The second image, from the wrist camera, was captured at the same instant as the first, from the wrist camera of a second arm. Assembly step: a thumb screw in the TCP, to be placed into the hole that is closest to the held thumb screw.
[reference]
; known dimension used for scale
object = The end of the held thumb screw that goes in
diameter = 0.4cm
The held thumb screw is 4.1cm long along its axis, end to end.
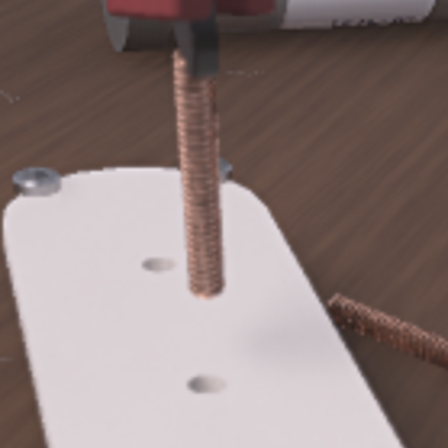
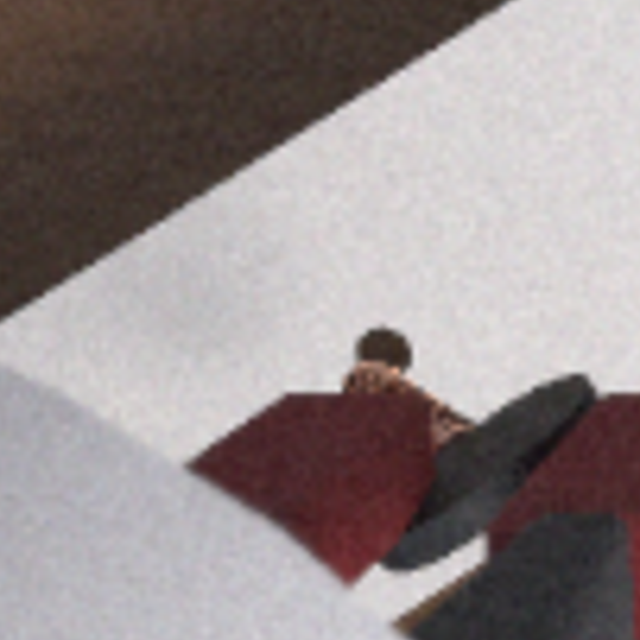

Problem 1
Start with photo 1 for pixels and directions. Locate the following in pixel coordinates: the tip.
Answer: (207, 288)
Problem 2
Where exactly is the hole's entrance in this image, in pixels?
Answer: (206, 384)
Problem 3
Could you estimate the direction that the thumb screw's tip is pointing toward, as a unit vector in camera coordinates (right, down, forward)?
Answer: [-0.03, 0.80, 0.60]
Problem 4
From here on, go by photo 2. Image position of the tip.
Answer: (369, 388)
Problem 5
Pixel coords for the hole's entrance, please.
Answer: (382, 355)
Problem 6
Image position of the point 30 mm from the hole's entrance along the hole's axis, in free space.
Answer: (340, 448)
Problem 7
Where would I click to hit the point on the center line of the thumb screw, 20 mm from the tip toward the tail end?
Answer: (430, 431)
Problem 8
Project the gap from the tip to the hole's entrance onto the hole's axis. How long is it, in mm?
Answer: 12 mm
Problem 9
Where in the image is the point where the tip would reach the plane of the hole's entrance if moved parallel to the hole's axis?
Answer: (383, 356)
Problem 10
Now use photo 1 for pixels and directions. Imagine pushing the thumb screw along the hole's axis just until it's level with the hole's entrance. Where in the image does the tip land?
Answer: (206, 384)
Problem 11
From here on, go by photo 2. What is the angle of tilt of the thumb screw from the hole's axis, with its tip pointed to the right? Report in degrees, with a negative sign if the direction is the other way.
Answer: -16
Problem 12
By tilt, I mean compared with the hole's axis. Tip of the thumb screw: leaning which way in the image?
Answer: Left
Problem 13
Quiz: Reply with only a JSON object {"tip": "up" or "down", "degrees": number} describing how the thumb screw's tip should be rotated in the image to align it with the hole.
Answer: {"tip": "up", "degrees": 3}
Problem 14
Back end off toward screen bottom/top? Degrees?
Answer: Toward screen top, 3°
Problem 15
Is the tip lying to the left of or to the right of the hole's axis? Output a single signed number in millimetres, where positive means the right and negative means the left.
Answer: 0
